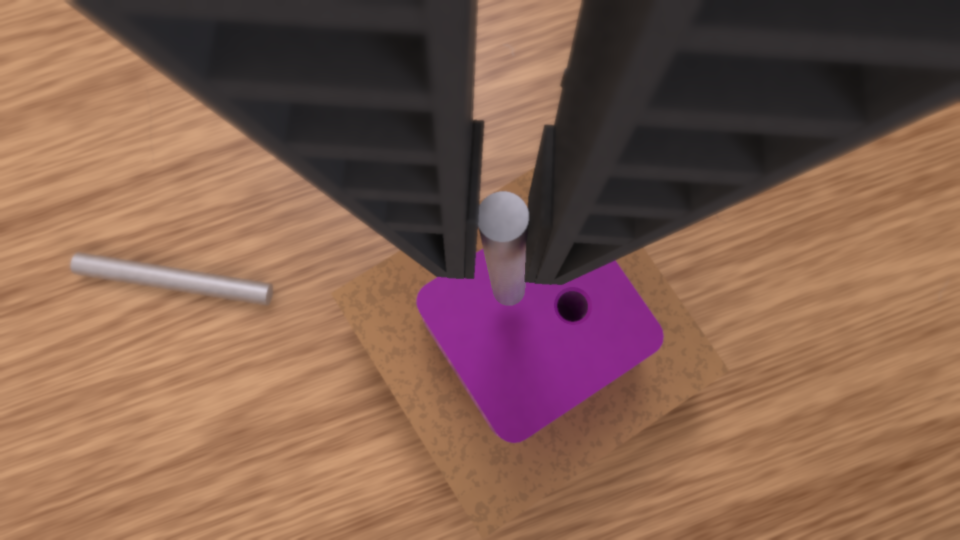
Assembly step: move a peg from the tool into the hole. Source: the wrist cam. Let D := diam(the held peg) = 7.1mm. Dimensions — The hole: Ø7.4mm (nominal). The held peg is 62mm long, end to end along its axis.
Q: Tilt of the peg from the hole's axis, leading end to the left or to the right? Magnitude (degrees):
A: right, 4°
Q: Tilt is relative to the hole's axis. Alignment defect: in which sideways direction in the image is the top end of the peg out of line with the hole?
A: Left
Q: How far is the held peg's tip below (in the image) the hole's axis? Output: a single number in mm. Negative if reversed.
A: -1.8
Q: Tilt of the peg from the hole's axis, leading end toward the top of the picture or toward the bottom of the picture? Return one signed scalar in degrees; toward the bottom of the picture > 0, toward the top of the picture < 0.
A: 0
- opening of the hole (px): (573, 305)
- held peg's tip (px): (508, 289)
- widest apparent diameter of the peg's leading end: 33 px
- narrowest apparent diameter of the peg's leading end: 32 px
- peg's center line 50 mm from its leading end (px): (504, 236)
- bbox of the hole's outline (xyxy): [557, 290, 588, 321]
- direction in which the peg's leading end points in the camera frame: [0.05, 0.19, 0.98]
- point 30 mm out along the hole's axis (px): (595, 283)
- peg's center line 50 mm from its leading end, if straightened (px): (528, 235)
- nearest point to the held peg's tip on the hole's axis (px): (581, 297)
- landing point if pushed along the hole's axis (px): (505, 298)
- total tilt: 4°
